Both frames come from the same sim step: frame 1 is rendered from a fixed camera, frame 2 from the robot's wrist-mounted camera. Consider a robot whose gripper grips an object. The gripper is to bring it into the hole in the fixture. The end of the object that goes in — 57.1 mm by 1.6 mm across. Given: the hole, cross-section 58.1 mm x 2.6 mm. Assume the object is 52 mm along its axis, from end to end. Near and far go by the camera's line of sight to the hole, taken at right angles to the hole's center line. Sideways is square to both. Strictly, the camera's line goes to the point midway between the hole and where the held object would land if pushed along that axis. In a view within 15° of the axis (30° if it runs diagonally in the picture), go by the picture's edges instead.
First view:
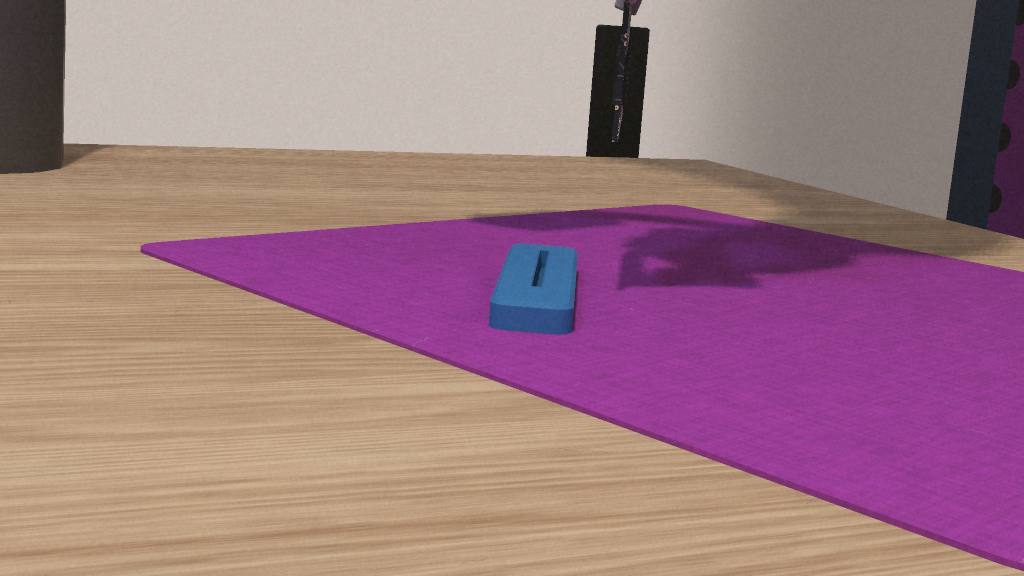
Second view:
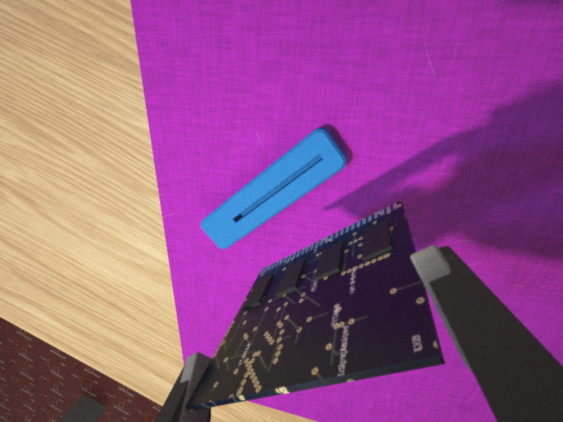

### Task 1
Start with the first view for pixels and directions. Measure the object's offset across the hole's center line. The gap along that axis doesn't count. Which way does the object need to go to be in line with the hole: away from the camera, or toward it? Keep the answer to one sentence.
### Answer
It needs to go toward the camera.

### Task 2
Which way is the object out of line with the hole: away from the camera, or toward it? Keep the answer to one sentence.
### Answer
It is out of line away from the camera.

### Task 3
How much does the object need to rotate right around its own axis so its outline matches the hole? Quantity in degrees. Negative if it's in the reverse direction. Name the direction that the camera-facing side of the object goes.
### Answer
2.2

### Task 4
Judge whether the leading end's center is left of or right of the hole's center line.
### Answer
right

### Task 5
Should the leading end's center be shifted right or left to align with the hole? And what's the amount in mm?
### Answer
19.2 mm left

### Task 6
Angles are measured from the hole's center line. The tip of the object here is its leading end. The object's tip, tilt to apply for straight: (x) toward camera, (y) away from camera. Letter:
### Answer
x
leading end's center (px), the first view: [617, 127]
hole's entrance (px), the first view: [540, 266]
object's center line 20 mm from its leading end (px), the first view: [623, 60]
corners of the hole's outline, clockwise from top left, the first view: [540, 248], [548, 249], [541, 286], [531, 285]
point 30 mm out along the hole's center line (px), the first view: [548, 163]
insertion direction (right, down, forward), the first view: [-0.07, 0.98, 0.20]
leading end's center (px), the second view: [322, 241]
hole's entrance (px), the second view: [273, 191]
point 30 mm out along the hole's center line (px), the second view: [254, 217]
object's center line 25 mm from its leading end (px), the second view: [308, 290]
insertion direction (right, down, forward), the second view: [0.23, -0.40, 0.89]
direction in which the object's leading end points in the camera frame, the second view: [0.28, -0.43, 0.86]
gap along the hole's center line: 39.9 mm
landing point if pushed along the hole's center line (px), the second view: [331, 199]
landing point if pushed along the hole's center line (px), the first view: [606, 258]

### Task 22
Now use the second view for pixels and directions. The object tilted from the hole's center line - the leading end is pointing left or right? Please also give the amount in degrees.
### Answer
1.5° right

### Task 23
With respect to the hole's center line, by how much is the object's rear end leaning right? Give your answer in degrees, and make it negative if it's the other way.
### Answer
-1.5

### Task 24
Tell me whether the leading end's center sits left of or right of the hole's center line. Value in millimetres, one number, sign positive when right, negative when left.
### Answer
26.5

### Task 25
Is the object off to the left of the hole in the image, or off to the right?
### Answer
It's off to the right.
